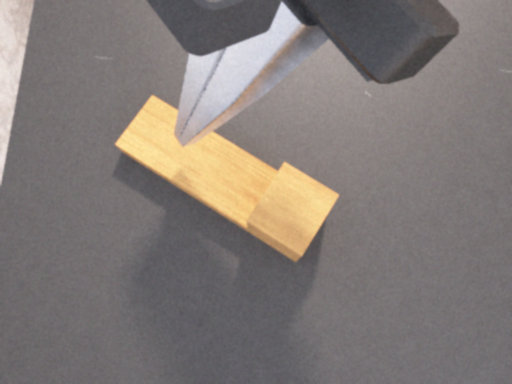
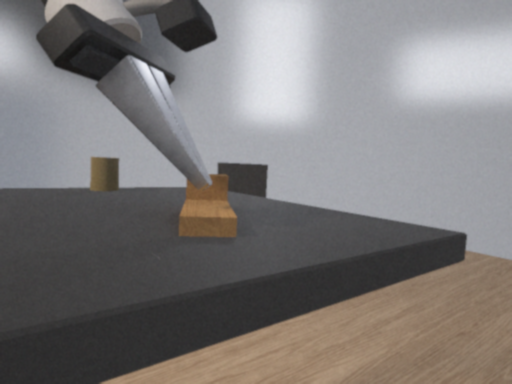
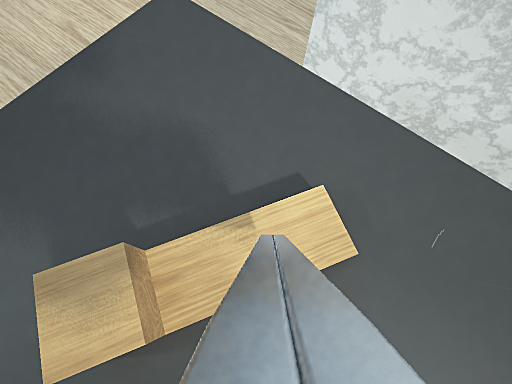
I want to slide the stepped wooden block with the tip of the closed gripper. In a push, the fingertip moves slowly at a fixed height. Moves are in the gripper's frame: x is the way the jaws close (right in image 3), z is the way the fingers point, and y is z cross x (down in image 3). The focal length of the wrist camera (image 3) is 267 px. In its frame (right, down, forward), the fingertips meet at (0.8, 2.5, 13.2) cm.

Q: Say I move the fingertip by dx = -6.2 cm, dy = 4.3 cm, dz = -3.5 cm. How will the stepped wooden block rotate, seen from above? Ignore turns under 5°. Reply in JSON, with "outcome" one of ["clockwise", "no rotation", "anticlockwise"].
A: {"outcome": "no rotation"}

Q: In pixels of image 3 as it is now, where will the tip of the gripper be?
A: (128, 377)
